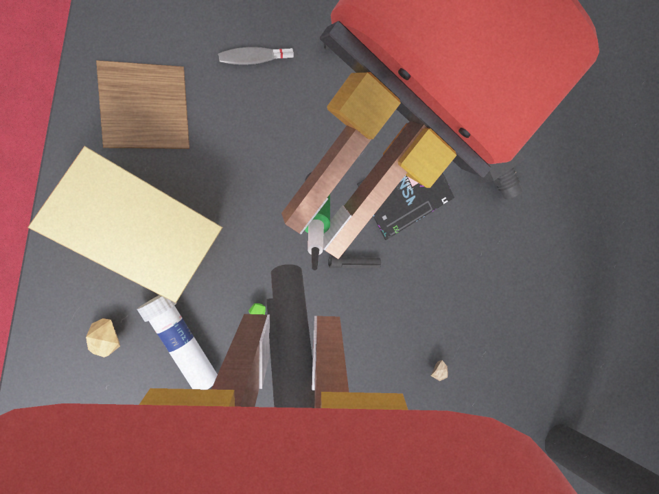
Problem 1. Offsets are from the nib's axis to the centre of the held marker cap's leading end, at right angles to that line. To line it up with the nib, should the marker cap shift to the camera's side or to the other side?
the other side

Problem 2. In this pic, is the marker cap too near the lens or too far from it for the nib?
Too near

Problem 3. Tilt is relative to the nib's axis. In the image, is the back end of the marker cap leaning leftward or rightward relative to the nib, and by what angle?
Rightward, 9.6°

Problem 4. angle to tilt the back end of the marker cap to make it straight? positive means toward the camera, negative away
+18.2°

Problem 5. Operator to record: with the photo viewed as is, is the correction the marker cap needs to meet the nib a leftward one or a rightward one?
Rightward
